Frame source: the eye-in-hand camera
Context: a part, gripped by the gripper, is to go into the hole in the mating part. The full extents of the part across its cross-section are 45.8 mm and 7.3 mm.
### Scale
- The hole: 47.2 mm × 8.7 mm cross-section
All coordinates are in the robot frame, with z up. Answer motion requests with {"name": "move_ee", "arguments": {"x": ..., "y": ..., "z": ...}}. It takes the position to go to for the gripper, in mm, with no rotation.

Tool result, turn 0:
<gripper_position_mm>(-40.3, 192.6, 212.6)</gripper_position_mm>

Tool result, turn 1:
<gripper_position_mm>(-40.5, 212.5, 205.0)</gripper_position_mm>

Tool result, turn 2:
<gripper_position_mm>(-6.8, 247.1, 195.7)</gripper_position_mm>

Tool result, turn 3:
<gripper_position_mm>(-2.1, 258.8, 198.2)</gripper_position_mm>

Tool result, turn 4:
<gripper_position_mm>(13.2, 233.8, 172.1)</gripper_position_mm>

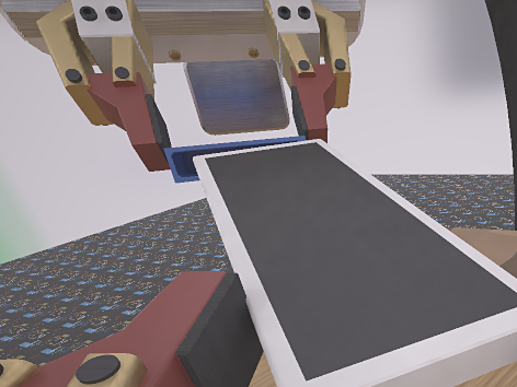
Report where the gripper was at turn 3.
(-2.1, 258.8, 198.2)

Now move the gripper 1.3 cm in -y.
{"name": "move_ee", "arguments": {"x": 13.2, "y": 220.8, "z": 172.1}}
